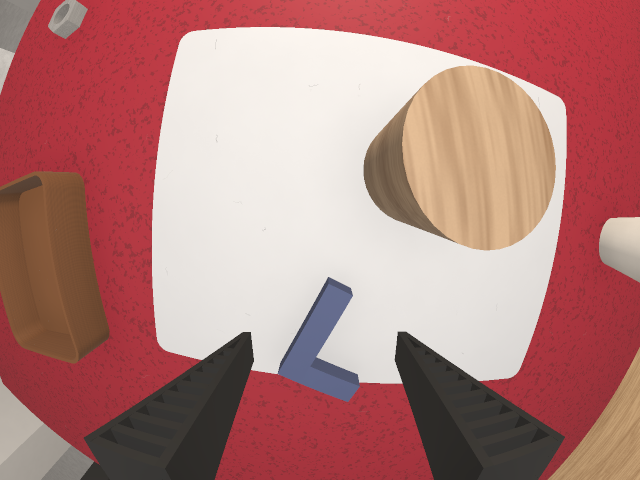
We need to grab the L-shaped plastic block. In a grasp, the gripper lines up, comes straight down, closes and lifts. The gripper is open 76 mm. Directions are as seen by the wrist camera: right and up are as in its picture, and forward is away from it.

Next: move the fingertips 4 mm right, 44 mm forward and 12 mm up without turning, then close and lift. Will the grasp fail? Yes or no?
No

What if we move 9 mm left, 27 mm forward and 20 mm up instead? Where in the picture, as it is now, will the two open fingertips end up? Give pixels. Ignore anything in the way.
(247, 299) and (372, 299)

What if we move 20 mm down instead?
(254, 379) and (393, 378)
